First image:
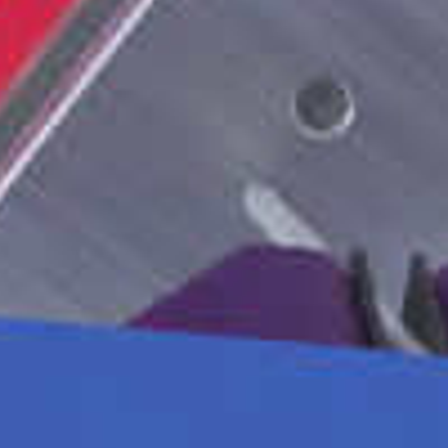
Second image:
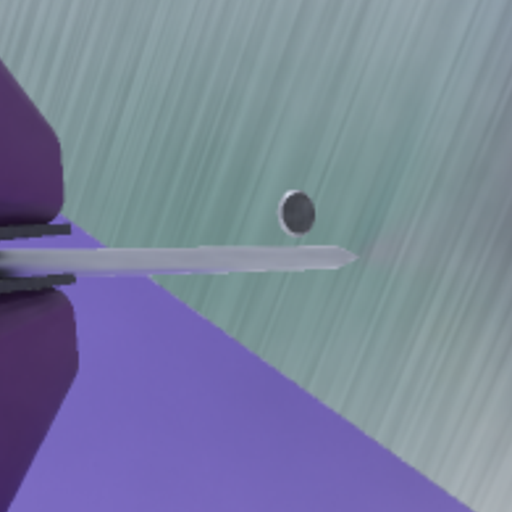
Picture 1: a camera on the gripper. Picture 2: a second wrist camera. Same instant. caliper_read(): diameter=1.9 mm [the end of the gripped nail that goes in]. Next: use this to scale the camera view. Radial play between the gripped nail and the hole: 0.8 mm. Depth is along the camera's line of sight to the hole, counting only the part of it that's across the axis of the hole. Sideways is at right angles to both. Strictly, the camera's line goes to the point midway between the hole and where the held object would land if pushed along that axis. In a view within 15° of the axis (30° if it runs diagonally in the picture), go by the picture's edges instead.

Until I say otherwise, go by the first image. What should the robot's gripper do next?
Tilt the gripped nail's back end 5.3° left, pivoting on its leading end. Move the gripped nail 7 mm right and 3 mm towards the camera. Then slide it straight in.
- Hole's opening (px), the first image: (322, 106)
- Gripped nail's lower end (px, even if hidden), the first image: (250, 191)
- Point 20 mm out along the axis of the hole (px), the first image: (372, 184)
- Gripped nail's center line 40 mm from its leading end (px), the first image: (396, 347)
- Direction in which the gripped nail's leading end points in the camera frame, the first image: [-0.09, -0.07, 0.99]
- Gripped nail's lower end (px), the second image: (357, 256)
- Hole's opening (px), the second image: (296, 213)
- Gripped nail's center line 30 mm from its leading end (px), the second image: (63, 263)
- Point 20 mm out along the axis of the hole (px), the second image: (129, 224)
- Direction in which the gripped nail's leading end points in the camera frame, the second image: [0.61, 0.01, 0.79]
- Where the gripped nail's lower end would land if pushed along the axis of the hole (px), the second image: (358, 256)
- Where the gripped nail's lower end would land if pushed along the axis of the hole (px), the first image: (250, 191)
